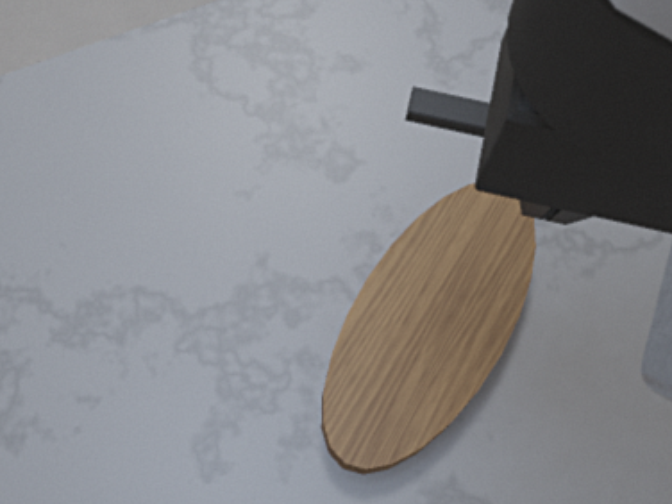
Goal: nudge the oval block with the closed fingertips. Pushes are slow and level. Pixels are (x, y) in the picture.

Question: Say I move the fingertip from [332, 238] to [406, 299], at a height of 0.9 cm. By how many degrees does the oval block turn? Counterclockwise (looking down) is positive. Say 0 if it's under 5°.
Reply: 0
